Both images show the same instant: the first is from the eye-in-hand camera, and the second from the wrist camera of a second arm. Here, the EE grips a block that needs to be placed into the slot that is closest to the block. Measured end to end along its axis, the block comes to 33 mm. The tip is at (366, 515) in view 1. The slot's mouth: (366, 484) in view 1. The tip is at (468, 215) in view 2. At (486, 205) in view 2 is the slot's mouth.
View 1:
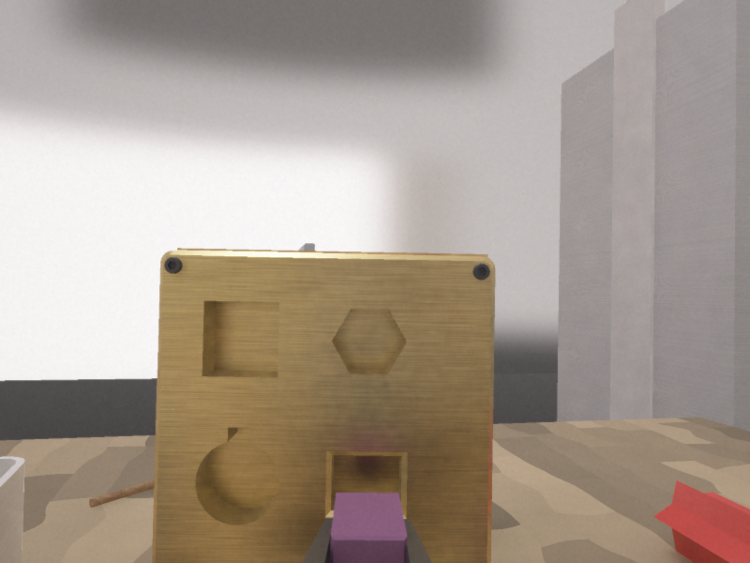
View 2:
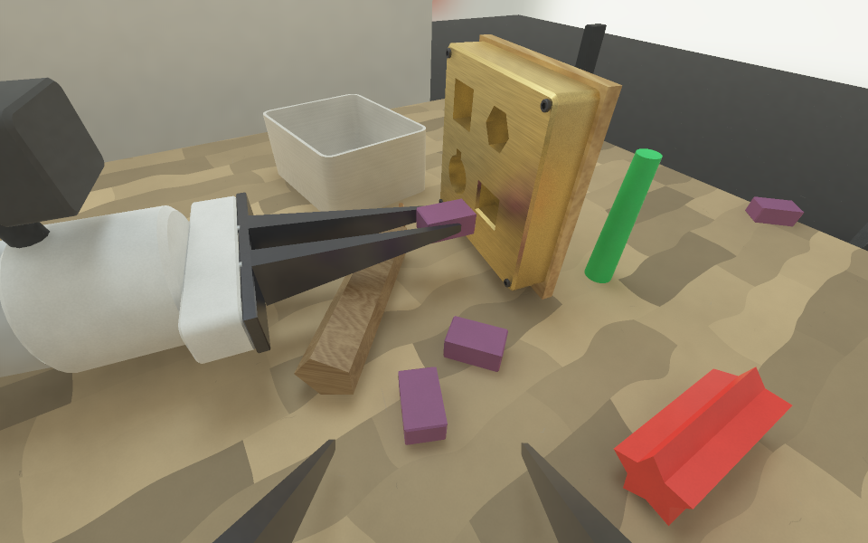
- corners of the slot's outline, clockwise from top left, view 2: (479, 183), (497, 201), (493, 227), (476, 208)
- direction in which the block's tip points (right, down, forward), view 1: [-0.03, 0.03, 1.00]
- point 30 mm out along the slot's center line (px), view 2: (444, 213)
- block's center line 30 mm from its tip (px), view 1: (368, 559)
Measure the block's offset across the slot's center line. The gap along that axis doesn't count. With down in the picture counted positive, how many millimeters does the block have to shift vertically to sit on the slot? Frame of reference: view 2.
-4.4 mm
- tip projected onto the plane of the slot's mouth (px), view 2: (485, 212)
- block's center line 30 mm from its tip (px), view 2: (426, 224)
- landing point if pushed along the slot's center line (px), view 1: (366, 500)
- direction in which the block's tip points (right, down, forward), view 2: [0.92, -0.24, 0.32]
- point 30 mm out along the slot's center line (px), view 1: (366, 521)
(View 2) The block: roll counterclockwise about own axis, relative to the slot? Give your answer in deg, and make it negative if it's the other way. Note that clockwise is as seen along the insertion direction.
0
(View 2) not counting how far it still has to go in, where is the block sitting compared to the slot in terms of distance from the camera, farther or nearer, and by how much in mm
farther, 2.9 mm
